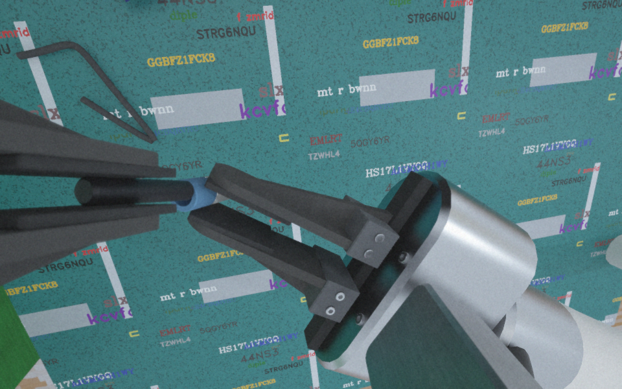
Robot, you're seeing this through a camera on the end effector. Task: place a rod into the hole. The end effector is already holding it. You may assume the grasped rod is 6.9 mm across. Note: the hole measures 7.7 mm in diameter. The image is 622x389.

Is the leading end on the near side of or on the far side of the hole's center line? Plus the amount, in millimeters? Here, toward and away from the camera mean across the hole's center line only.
near side, 3.0 mm
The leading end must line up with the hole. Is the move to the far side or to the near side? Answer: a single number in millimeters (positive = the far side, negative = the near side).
3.0
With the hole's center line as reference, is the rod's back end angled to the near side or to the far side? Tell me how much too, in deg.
near side, 1°
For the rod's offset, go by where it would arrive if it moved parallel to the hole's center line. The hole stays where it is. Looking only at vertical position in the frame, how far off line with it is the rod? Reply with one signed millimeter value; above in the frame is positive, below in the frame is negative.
+1.5 mm
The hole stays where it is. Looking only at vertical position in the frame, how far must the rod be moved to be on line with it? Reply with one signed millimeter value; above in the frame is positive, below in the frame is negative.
-1.5 mm
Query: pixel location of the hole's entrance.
[182, 195]
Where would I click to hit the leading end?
[186, 190]
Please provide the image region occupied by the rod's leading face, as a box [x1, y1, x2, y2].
[180, 183, 193, 198]
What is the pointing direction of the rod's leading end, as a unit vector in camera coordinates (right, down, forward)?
[0.21, -0.02, 0.98]
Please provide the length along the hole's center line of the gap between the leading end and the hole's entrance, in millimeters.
1.1 mm
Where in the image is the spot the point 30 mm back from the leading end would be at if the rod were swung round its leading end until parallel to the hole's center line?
[112, 204]
